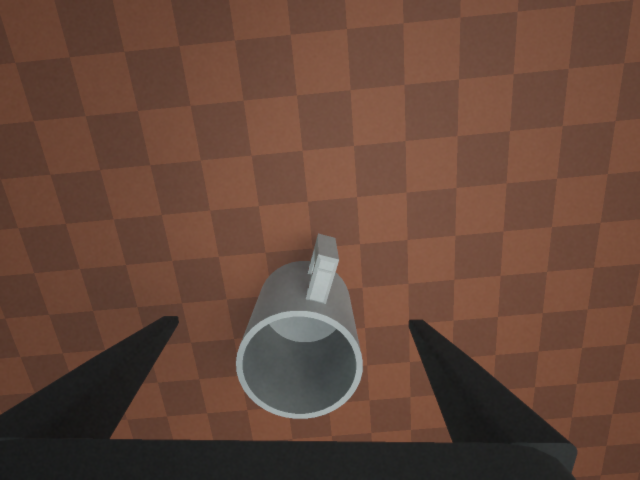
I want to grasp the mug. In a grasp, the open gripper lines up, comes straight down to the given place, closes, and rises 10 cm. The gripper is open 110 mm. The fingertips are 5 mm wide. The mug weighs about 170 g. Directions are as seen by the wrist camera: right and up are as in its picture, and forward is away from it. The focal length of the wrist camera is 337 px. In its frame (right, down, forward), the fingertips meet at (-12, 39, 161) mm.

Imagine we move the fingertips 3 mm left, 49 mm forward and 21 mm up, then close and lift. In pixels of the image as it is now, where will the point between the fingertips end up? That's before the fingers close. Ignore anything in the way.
(295, 268)

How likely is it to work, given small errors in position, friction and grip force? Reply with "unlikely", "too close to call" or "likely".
likely
